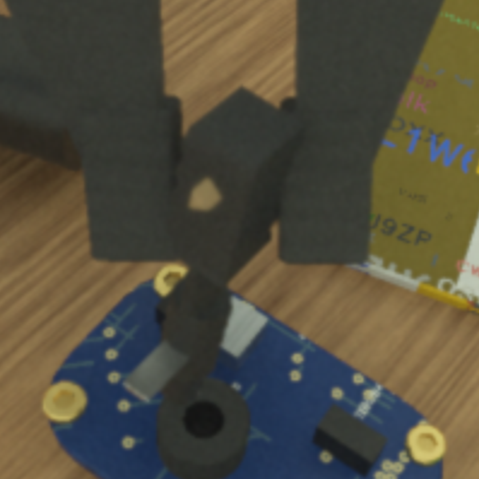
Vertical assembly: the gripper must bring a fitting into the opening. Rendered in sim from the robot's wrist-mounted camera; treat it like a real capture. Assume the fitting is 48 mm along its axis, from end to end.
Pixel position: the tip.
(179, 387)
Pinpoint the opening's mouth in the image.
(203, 418)
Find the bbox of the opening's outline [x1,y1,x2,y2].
[183, 400, 224, 438]
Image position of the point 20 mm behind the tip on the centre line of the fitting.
(202, 298)
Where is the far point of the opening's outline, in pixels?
(204, 400)
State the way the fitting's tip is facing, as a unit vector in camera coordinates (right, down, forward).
[-0.25, 0.63, 0.74]
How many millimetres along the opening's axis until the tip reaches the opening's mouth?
9.2 mm
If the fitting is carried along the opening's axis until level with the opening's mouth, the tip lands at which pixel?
(179, 414)
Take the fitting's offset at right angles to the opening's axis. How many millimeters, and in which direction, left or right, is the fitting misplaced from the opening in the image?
3.6 mm, left
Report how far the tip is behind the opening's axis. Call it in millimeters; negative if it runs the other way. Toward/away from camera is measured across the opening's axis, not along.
0.7
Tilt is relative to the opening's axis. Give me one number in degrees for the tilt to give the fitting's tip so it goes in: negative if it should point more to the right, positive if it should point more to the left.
-8°
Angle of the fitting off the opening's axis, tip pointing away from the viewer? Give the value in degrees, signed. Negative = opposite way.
-7
